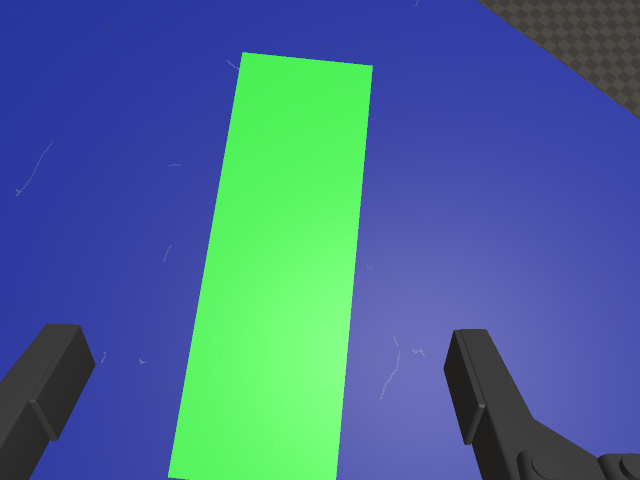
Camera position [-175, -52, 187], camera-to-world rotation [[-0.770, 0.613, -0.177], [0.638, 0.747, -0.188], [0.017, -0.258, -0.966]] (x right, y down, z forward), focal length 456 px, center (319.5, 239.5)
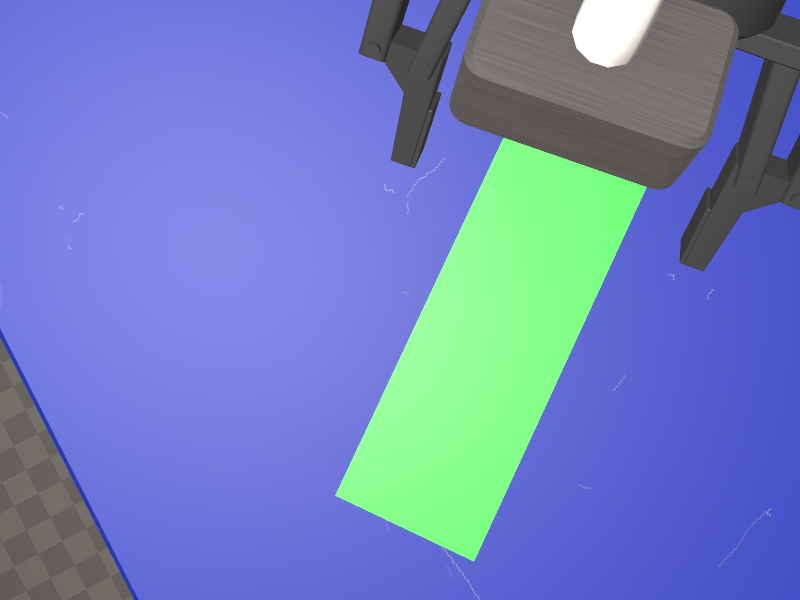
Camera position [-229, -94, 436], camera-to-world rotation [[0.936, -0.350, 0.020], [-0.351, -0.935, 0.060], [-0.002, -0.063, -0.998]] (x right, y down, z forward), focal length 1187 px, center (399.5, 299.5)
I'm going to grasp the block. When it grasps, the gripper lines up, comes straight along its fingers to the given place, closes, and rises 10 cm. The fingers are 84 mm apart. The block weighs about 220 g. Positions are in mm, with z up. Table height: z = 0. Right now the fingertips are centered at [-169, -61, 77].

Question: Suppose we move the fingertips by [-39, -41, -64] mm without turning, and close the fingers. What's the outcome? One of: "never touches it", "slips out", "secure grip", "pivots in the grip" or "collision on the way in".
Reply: secure grip

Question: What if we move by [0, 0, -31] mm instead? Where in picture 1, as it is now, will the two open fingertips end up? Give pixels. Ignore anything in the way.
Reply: [137, 348] and [418, 351]

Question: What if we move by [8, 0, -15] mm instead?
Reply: [90, 365] and [411, 369]
